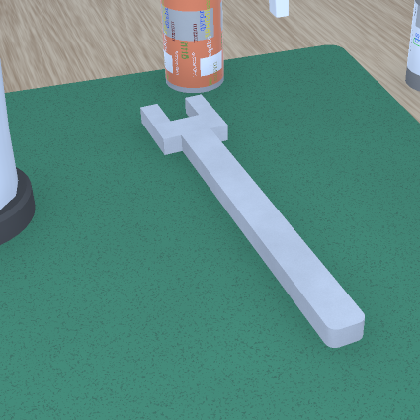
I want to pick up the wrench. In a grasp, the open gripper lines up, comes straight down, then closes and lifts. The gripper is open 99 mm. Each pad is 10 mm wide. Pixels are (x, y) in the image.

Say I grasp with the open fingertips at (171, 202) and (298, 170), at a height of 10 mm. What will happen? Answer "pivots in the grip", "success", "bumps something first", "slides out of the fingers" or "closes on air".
success
